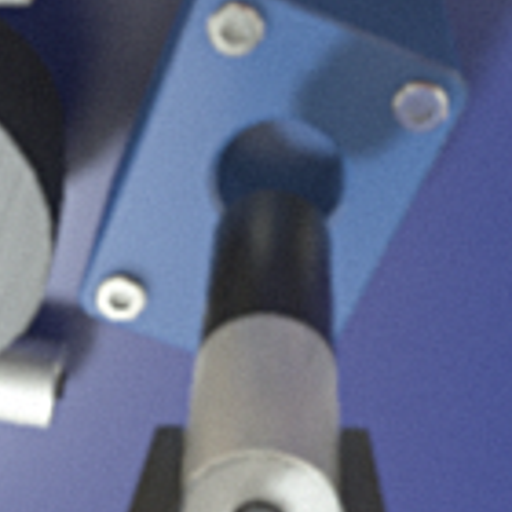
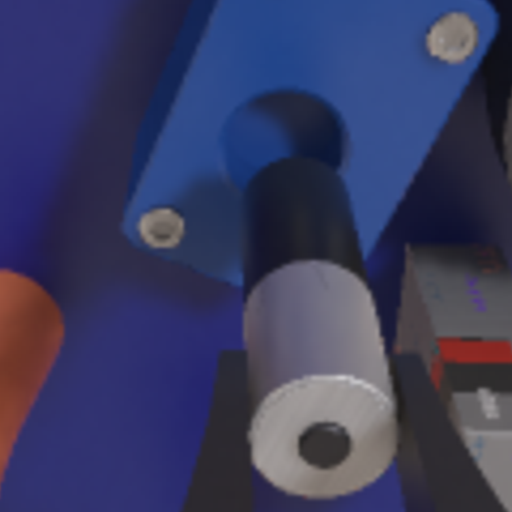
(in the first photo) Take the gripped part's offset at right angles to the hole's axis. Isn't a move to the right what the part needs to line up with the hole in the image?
Yes
